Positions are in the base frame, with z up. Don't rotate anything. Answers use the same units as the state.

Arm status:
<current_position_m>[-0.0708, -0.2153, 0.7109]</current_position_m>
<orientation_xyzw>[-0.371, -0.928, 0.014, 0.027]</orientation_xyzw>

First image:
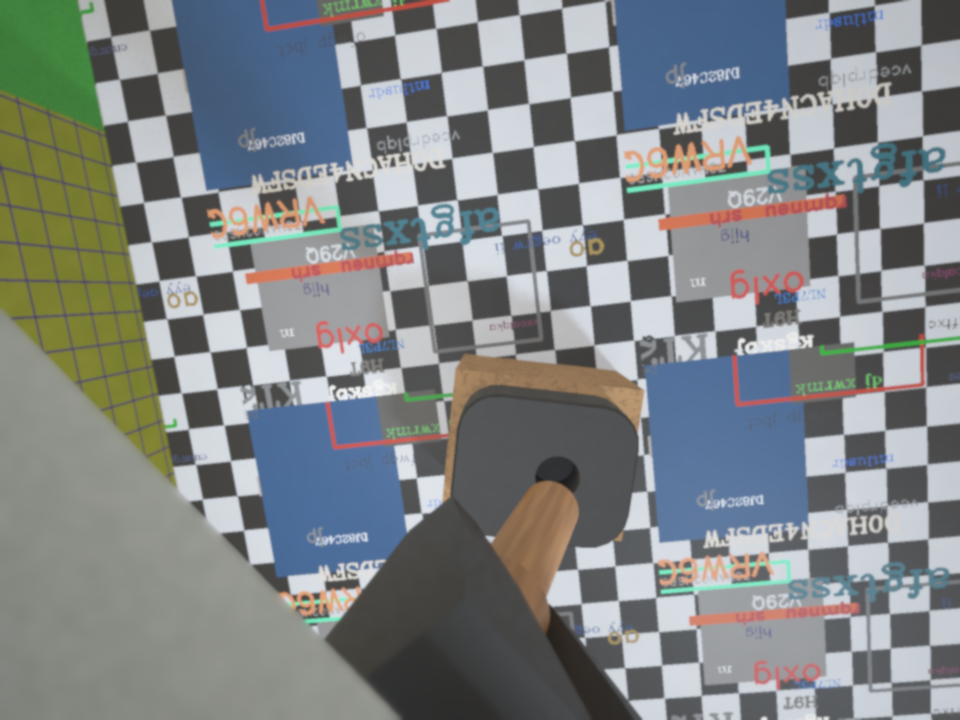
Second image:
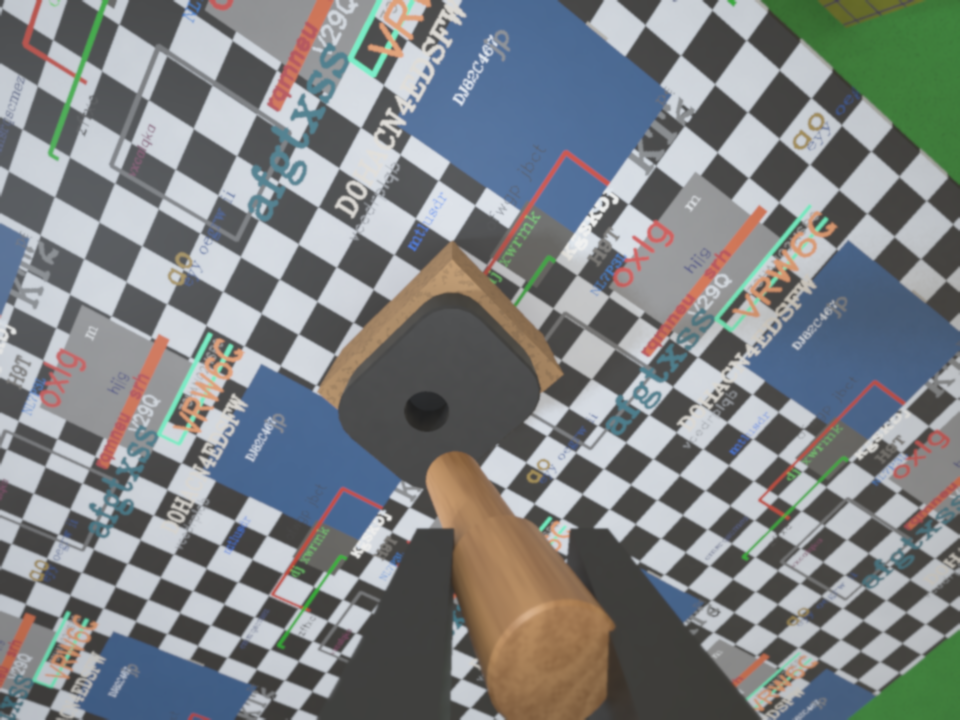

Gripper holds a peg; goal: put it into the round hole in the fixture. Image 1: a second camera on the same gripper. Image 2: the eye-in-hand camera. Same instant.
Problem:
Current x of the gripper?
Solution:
-0.0708
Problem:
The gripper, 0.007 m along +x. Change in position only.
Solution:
[0.0070, 0.0000, 0.0000]
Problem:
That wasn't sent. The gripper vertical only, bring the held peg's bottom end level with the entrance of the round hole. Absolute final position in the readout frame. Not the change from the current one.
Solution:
[-0.0708, -0.2153, 0.6746]
